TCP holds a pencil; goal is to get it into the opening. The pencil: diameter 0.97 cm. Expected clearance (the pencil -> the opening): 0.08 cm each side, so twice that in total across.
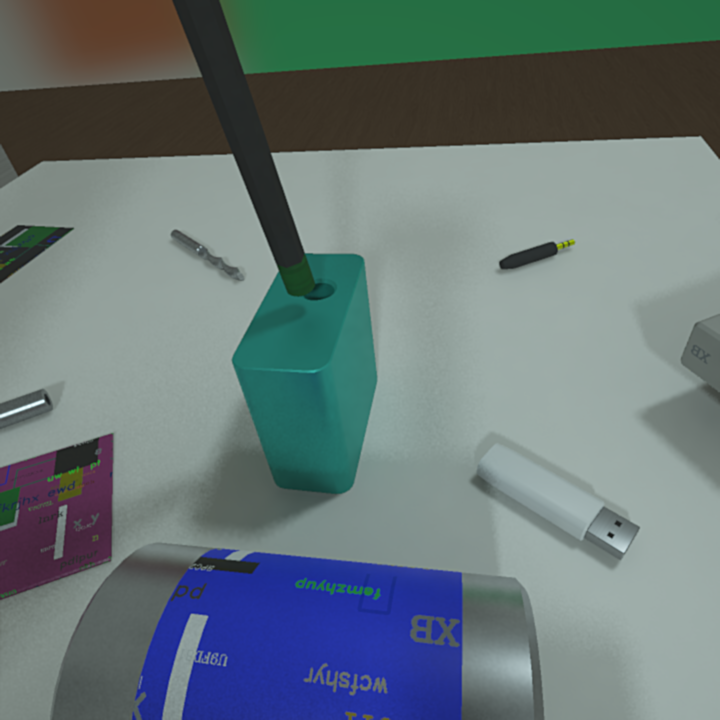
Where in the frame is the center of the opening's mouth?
[318, 289]

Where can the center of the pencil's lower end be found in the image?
[301, 289]

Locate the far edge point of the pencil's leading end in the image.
[300, 282]

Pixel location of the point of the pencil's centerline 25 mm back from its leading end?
[277, 223]

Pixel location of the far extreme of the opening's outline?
[316, 280]

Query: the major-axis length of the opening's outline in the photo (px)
32 px

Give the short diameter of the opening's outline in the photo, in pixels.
18 px

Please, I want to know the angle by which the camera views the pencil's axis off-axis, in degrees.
53.9°

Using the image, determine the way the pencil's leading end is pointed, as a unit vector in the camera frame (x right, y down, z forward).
[0.20, 0.67, 0.71]

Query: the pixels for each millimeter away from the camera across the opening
1.6

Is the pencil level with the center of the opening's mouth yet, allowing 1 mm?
No

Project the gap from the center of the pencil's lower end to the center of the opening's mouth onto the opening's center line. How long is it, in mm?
7.5 mm

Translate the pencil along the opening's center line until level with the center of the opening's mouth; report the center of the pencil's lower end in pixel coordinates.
[305, 307]

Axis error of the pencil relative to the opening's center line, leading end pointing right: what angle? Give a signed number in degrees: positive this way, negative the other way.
+6.6

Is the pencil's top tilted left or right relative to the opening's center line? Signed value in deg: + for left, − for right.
+6.6

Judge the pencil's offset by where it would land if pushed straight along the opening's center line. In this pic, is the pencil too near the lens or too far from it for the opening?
Too near

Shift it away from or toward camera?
Away

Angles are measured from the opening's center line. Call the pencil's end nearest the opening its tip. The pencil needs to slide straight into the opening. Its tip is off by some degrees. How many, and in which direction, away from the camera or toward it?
3.7 degrees, away from the camera.
